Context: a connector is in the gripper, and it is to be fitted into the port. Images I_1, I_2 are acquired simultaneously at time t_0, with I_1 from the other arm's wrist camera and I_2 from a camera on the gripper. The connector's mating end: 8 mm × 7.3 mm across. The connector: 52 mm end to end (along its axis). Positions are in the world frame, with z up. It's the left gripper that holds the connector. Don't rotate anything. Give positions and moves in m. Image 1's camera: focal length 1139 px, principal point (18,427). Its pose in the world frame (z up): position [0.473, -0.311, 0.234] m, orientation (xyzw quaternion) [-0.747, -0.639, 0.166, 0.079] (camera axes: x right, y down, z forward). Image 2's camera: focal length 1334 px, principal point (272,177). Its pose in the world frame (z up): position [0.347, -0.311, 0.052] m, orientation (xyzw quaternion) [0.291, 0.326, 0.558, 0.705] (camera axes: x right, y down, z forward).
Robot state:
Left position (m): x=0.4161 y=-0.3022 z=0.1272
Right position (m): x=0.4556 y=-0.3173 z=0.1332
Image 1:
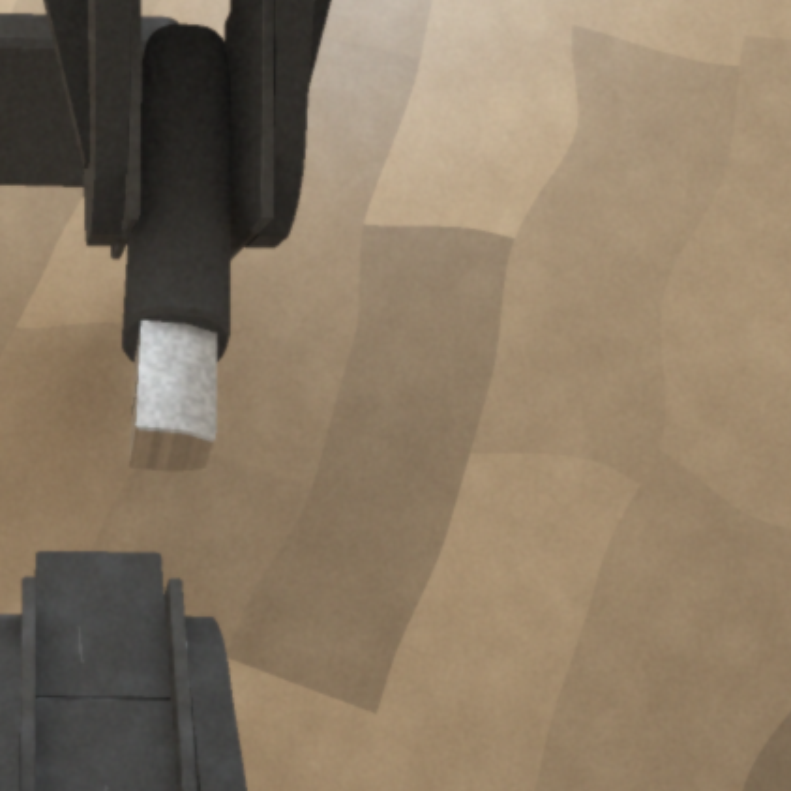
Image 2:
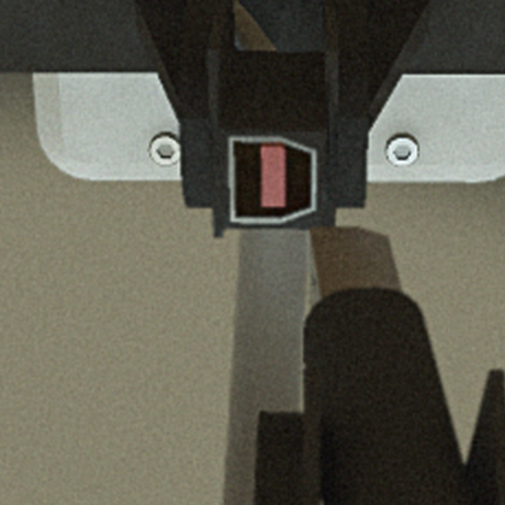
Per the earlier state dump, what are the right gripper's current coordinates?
x=0.4556 y=-0.3173 z=0.1332
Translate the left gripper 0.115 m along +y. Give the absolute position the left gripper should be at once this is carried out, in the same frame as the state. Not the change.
x=0.4161 y=-0.1872 z=0.1272
